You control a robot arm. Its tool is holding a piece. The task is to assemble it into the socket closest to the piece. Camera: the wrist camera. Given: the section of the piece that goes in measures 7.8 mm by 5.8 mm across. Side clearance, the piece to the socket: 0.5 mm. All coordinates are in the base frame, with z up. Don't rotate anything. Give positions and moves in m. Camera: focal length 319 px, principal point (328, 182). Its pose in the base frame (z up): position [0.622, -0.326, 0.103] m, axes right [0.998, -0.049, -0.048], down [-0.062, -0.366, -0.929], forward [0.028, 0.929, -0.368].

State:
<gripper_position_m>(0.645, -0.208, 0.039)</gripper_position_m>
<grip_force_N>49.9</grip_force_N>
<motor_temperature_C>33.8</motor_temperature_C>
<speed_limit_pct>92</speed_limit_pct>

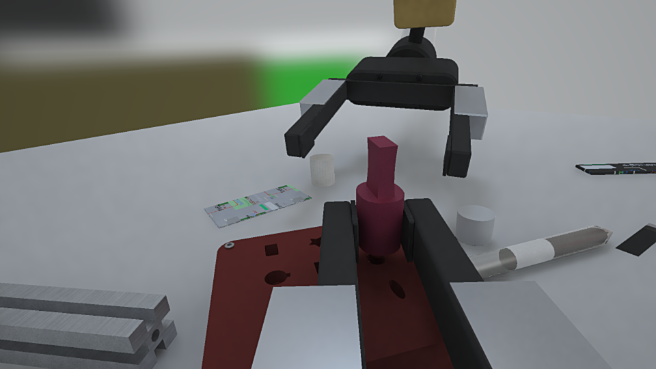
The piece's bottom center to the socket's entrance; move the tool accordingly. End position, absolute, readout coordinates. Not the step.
(0.644, -0.208, 0.036)
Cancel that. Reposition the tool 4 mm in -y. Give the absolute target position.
(0.645, -0.212, 0.039)
